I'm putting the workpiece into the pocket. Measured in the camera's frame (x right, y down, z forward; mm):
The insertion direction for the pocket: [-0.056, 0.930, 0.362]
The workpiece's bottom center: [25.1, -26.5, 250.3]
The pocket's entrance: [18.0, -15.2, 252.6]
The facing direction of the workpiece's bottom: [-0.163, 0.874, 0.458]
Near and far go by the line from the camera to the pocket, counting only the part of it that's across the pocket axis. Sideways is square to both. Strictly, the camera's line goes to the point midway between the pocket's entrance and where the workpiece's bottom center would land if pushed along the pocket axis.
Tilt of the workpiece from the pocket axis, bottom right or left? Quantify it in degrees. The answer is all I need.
Left, 7 degrees

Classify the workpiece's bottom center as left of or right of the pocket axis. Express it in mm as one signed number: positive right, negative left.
+6.1

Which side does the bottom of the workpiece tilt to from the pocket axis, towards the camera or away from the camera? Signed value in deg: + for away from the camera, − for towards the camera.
+6

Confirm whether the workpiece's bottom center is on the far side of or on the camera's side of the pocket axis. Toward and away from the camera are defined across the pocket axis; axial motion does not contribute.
Far side
